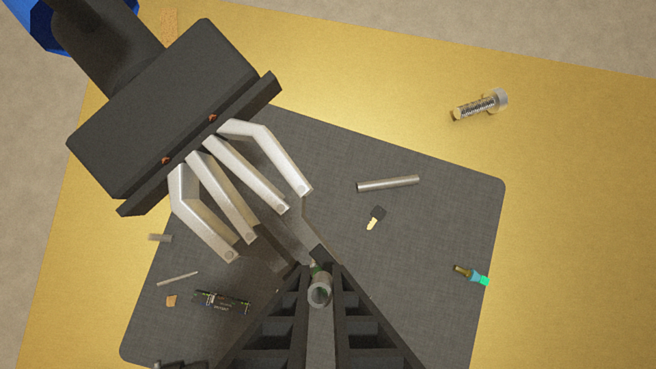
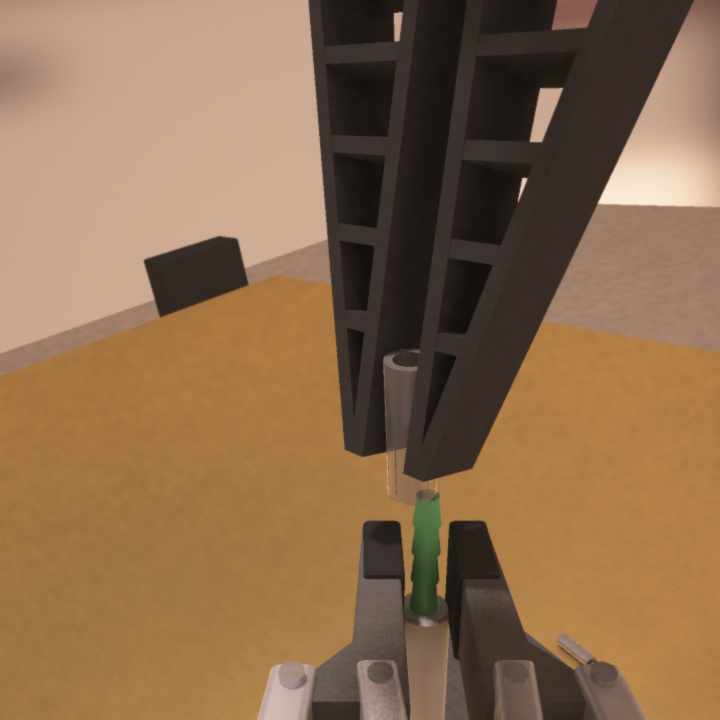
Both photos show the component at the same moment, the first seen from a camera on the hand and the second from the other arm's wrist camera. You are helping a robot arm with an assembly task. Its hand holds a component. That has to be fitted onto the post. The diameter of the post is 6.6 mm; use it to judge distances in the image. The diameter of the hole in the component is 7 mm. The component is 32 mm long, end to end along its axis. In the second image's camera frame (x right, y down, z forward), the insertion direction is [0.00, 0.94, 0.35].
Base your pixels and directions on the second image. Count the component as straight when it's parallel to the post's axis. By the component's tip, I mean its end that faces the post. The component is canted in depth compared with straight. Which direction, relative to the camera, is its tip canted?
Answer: Away from the camera

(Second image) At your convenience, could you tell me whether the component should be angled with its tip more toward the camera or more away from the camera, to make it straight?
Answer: Toward

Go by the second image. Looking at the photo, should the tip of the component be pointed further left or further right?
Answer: It should be pointed further left.

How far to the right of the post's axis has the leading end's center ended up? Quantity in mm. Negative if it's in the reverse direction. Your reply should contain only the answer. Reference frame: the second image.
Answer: -3.5
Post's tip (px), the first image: (317, 285)
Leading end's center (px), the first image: (322, 281)
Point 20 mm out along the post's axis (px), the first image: (315, 297)
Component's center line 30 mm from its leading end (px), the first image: (319, 294)
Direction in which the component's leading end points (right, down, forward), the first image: [0.03, 0.11, 0.99]
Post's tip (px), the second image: (427, 495)
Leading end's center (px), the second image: (412, 491)
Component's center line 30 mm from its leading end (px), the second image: (409, 367)
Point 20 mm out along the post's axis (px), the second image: (431, 411)
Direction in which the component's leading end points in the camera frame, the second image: [0.04, 0.90, 0.42]
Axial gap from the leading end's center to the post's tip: 0.8 mm
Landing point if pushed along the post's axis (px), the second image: (412, 494)
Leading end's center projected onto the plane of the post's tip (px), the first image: (322, 281)
